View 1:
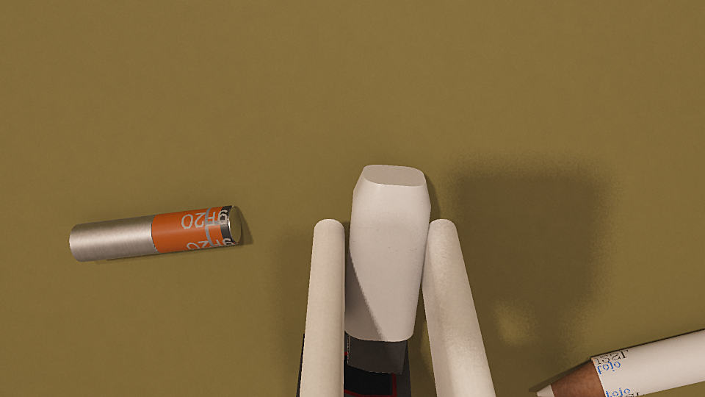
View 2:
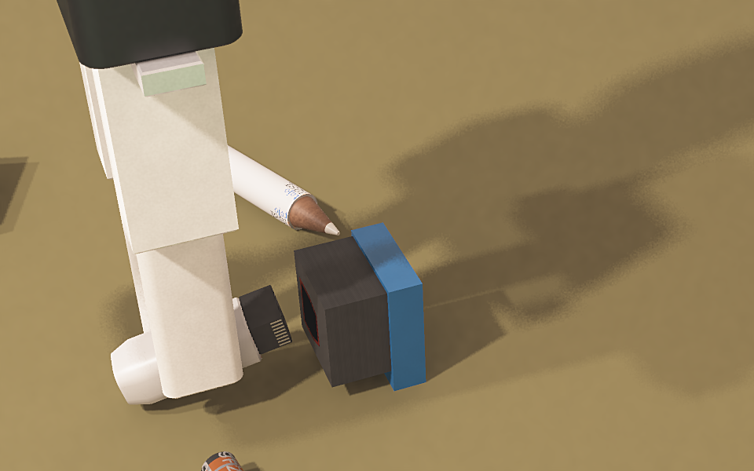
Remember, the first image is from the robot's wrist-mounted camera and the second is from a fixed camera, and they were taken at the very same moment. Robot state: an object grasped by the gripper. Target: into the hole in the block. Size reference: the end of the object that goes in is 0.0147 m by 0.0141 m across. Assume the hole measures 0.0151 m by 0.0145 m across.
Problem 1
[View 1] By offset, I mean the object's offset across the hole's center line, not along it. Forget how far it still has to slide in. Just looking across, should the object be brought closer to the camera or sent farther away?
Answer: farther away
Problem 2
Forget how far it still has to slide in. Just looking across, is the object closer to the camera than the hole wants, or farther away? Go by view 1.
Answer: closer
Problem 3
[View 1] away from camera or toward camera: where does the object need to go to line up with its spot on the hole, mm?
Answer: away from camera, 1 mm
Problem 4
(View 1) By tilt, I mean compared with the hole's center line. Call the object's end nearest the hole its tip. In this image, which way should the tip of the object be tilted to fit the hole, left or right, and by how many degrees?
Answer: Right, 4 degrees
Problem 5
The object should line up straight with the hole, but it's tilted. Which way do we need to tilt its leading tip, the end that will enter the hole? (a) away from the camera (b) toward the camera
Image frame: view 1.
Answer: a
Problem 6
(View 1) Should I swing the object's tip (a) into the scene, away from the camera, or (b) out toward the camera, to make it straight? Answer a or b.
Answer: a
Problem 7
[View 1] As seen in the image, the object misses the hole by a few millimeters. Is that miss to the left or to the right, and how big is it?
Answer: To the right, 2 mm
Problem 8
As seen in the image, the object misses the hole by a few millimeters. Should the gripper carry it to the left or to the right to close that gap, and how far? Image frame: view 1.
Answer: To the left, 2 mm
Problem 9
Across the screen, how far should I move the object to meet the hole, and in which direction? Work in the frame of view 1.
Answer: 2 mm to the left
